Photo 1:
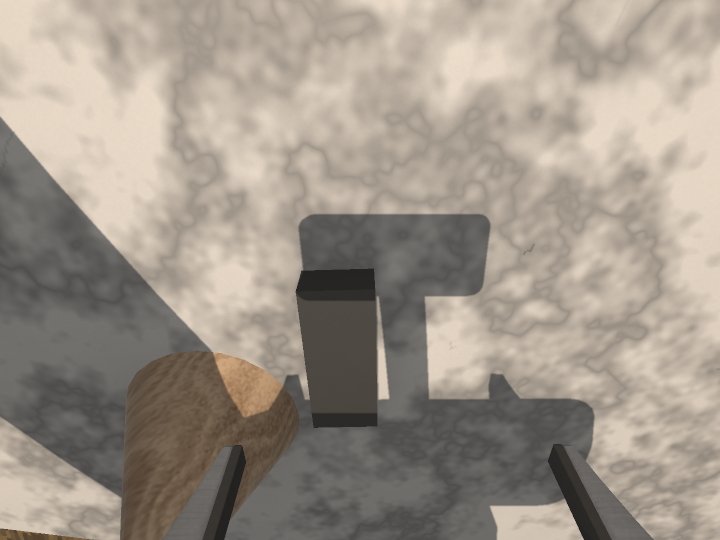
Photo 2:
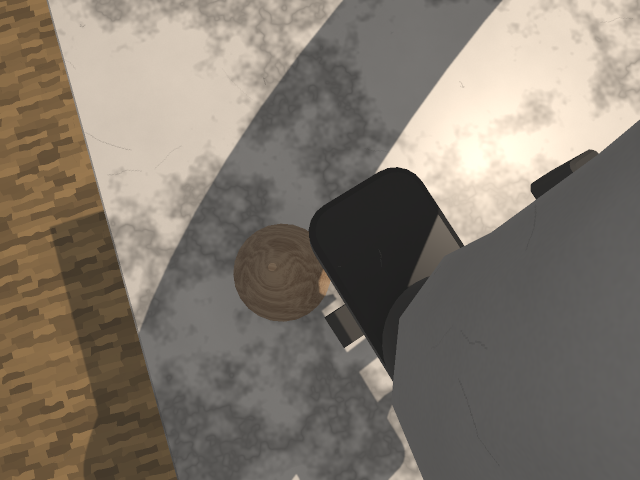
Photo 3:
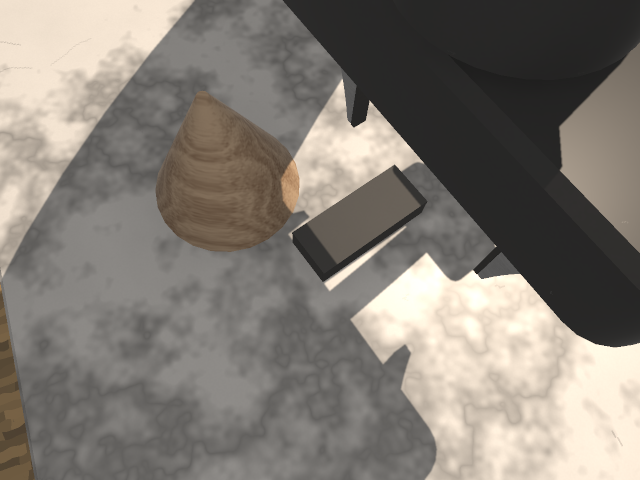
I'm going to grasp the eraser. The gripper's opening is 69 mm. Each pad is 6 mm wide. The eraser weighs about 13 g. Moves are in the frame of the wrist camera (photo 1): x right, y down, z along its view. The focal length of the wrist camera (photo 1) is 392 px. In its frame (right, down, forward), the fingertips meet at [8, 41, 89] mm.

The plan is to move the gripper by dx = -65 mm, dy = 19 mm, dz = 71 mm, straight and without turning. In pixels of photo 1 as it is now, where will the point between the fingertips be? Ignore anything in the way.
[221, 418]

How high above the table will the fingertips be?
-2 mm

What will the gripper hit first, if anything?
The cone

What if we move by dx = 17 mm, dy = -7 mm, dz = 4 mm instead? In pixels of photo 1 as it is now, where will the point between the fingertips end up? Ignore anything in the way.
[467, 413]
